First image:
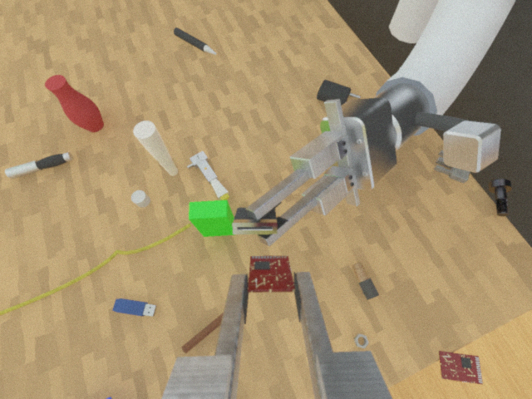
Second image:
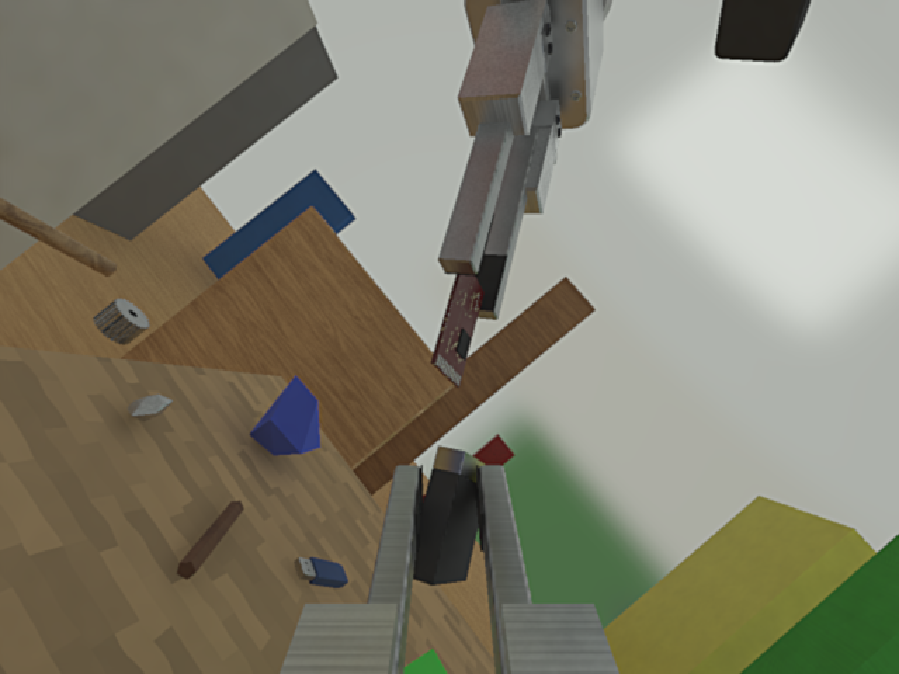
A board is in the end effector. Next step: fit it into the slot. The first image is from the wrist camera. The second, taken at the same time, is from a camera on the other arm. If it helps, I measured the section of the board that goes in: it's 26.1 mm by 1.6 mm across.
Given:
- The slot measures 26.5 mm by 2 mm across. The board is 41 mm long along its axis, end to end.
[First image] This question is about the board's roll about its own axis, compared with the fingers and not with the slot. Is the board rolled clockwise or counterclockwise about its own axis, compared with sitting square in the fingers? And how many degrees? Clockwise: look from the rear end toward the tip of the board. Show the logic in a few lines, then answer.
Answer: Across its tip, its midline runs from (250, 256) to (288, 256)
Square in the fingers, that would run from (250, 257) to (288, 255)
So it's rolled about 2° clockwise
So: 2° clockwise
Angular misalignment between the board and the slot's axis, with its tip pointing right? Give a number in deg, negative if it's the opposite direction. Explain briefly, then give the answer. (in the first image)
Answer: Tip at (269, 256)
30 mm back along its center line: (270, 280)
If it were straight, that would be at (270, 280)
The difference has a component of 0.8 px right
At about 1.7 px/mm, that's 0.8 / 1.7 = 0.5 mm
Its rear end leans asin(0.5 / 30) = 1° that way, so its tip points left
So: -1
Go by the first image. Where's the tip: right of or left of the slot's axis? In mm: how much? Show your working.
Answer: Tip at (269, 256), slot at (254, 228)
Gap along the axis ≈ 24.8 mm
Pushed straight in, it lands at (268, 241)
Its miss has a component of 14.4 px right
Scale that way ≈ 1.29 px/mm
Offset = 14.4 / 1.29 = 11.2 mm
So: 11.2 mm right
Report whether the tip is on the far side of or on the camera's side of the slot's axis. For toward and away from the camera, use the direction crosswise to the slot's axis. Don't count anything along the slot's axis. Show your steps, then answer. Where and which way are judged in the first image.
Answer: The first image: tip at (269, 256), slot at (254, 228)
The second image: tip at (445, 376), slot at (466, 458)
Let g be the gap along the axis, d the offset away from the first image's camera, and s the offset to the right in the first image
s ≈ 11.1 mm
In the first image it looks 18.4 mm out along the axis: 0.38 g + 0.92 d - 0.06 s = 18.4
In the second image it looks 25.4 mm out along the axis: 0.99 g - 0.04 d + 0.1 s = 25.4
Solving: g = 25.0 mm, d = 10.4 mm
So: Far side
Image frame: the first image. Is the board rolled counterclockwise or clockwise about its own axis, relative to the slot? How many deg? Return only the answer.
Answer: 1° clockwise
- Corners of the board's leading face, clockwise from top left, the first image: (250, 255), (288, 255), (288, 257), (250, 257)
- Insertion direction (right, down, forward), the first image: [0.00, -0.28, 0.96]
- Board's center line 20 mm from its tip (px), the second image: (459, 325)
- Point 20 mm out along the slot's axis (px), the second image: (479, 402)
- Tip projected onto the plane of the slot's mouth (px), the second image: (427, 445)
